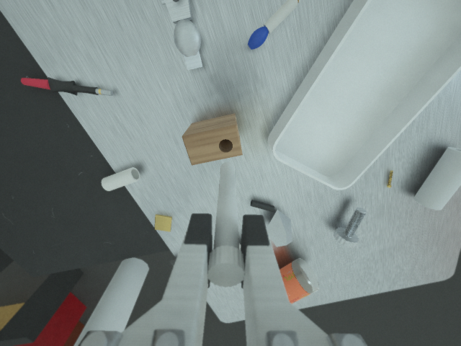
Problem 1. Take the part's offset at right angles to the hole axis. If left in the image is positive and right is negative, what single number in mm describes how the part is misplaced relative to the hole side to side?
-2 mm
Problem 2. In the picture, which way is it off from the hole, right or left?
right
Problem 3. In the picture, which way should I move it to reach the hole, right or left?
left
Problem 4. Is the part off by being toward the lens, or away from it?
Away from the lens, 8 mm.
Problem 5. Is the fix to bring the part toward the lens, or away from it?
Toward the lens, 8 mm.
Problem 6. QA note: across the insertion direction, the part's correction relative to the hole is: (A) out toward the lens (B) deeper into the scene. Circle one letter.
A
